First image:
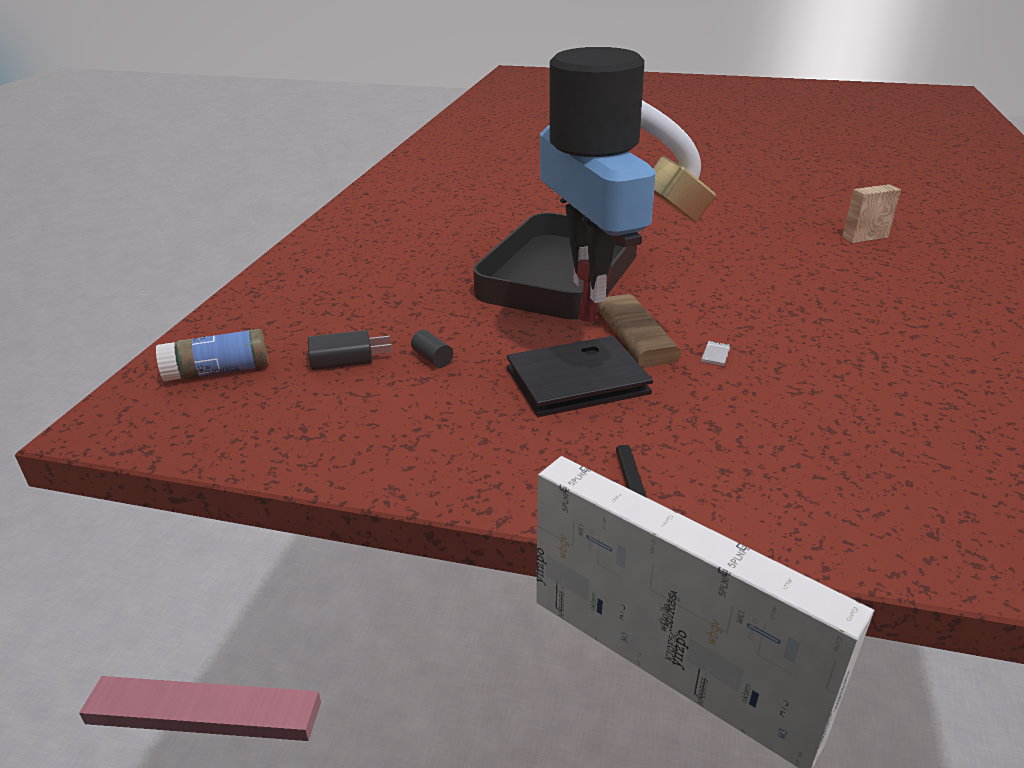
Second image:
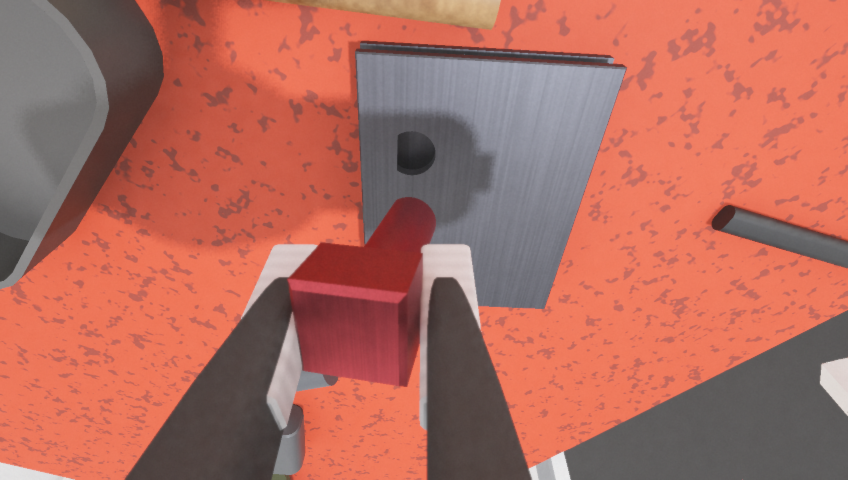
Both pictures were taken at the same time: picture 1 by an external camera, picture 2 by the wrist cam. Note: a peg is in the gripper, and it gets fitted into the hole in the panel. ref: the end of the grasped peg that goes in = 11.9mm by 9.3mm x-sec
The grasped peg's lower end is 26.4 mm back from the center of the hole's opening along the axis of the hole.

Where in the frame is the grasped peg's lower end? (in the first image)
(587, 319)
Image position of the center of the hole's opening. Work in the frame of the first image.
(590, 350)
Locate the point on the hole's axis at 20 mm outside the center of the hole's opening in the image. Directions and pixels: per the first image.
(591, 325)
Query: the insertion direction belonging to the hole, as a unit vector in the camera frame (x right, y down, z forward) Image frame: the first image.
[0.01, 0.83, 0.56]
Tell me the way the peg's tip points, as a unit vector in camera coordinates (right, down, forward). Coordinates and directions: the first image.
[-0.11, 0.93, 0.35]
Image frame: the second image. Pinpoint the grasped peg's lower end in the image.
(410, 221)
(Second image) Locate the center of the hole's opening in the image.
(411, 154)
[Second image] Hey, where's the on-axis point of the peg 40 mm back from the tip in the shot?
(350, 333)
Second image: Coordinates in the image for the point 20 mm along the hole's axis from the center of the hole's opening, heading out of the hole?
(408, 191)
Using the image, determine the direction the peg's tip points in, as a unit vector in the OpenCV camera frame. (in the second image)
[0.18, -0.44, 0.88]
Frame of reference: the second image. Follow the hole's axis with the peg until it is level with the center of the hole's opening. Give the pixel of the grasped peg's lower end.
(413, 167)
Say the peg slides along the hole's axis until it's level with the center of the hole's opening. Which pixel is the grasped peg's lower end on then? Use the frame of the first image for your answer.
(585, 351)
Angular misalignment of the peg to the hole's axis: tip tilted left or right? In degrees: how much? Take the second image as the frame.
right, 11°
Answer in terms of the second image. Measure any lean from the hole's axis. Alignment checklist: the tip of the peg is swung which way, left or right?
right
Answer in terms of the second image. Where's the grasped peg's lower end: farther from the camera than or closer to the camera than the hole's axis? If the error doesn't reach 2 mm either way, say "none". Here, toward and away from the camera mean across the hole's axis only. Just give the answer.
farther
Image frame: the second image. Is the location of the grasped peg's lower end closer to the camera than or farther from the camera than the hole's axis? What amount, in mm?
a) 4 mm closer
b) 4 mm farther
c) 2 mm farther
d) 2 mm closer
b
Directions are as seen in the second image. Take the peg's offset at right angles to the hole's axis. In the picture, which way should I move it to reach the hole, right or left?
left
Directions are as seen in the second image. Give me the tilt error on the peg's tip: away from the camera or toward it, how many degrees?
Away from the camera, 10°
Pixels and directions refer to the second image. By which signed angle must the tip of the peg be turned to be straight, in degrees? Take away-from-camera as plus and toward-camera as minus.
-10°
